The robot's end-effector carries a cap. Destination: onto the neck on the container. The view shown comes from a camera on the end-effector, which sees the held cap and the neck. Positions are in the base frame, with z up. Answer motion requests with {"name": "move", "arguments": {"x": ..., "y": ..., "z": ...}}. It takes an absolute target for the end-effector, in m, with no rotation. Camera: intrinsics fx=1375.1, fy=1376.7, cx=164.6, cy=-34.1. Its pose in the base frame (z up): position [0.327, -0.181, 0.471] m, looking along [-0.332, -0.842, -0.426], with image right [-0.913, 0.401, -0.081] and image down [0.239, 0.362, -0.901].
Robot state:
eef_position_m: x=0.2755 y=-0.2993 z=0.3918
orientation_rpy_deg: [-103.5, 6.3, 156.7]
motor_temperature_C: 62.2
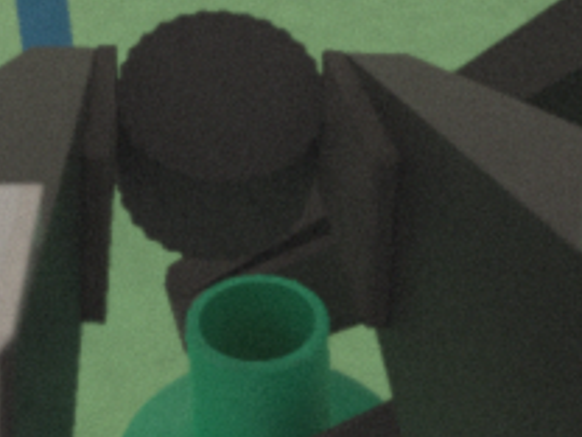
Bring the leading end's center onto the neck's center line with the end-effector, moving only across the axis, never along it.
{"name": "move", "arguments": {"x": 0.2712, "y": -0.2989, "z": 0.3918}}

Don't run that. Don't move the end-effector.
{"name": "move", "arguments": {"x": 0.2755, "y": -0.2993, "z": 0.3918}}
